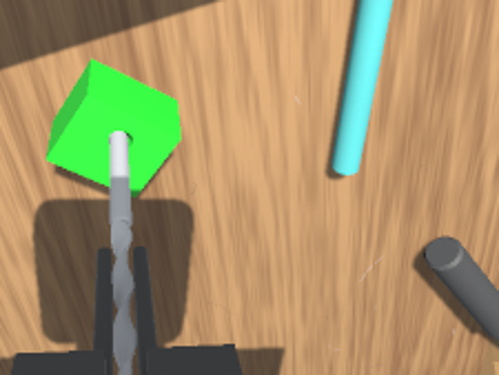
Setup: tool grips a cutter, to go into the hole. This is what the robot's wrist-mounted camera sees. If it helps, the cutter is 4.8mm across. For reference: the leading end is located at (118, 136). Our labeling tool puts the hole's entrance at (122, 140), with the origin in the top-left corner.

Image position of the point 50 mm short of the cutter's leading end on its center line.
(123, 310)
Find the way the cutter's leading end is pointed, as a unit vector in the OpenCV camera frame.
[-0.05, -0.63, 0.77]
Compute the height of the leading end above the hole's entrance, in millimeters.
1.5 mm
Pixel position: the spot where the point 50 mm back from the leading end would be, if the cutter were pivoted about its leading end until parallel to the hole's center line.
(112, 299)
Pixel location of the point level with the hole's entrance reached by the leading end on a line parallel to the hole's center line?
(118, 133)
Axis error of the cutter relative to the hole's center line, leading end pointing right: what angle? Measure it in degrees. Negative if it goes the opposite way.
-3
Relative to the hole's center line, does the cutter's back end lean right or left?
Right
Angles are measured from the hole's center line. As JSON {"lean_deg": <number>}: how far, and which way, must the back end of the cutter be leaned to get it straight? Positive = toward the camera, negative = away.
{"lean_deg": 4}
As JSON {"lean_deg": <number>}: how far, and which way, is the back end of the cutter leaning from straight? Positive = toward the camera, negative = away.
{"lean_deg": -4}
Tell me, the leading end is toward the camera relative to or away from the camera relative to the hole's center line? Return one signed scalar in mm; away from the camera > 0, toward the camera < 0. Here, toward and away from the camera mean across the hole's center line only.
-2.3
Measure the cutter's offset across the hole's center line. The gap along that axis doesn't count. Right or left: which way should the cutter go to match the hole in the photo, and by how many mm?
Right, 1.1 mm
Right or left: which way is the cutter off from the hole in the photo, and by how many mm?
Left, 1.1 mm
